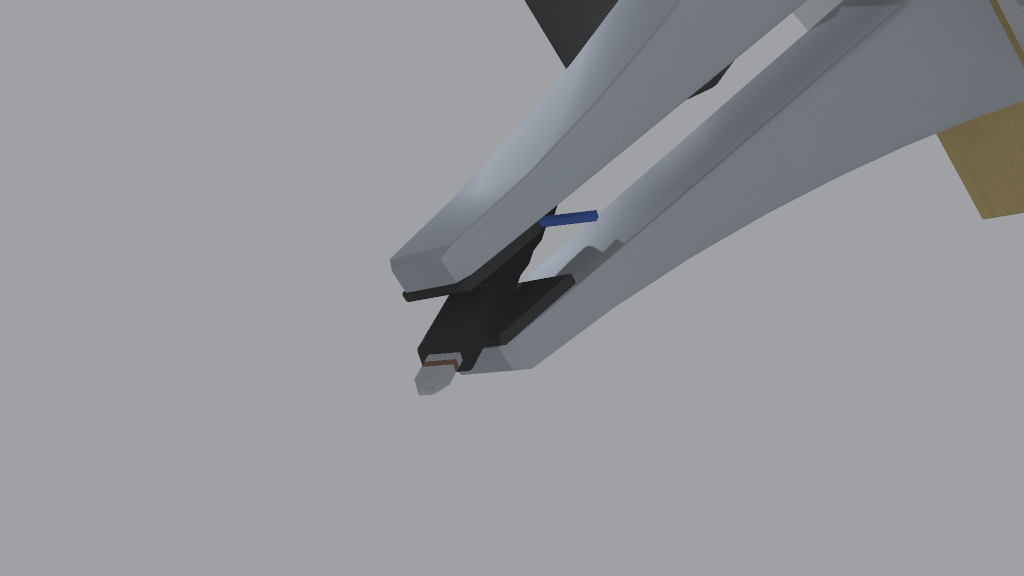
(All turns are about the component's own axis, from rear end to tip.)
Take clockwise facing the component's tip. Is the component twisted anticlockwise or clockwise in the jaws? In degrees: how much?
19° clockwise
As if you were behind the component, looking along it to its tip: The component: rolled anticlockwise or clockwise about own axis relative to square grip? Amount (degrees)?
19° anticlockwise
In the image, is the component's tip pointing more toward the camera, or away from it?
Toward
